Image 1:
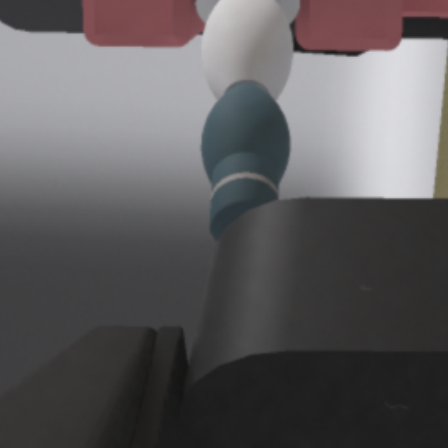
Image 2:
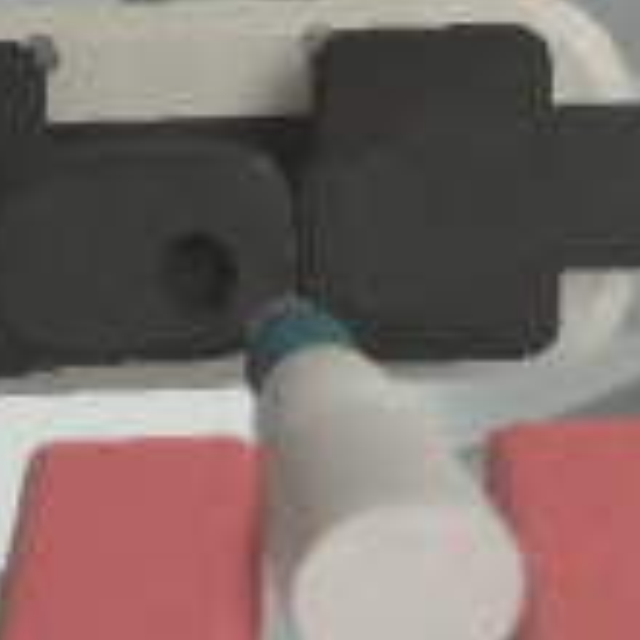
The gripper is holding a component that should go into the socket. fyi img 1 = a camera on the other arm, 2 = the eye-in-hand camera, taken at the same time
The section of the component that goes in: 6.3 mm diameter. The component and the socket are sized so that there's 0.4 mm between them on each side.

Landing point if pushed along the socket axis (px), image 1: [229, 312]
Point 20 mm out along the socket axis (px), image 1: [339, 127]
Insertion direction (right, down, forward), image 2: [-0.01, 0.03, 1.00]
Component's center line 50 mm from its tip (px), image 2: [372, 520]
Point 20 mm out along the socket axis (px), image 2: [177, 310]
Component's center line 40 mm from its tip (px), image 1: [248, 10]
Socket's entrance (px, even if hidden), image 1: [326, 282]

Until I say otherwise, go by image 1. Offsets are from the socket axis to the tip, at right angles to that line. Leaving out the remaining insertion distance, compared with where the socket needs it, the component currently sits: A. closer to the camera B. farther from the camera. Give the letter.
B

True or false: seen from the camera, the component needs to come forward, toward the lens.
True
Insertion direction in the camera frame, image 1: [0.03, 0.56, -0.82]

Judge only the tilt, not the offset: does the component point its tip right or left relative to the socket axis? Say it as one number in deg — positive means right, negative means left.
6
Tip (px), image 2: [285, 330]
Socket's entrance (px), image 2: [195, 275]
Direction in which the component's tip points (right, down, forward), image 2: [-0.13, -0.02, 0.99]
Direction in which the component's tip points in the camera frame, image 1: [0.15, 0.52, -0.84]
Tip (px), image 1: [244, 228]
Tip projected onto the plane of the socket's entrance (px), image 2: [287, 312]
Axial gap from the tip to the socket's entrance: 9.9 mm

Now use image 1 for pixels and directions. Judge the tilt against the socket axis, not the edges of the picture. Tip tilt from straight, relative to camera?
4° toward the camera.

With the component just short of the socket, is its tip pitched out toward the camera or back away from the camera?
Out toward the camera
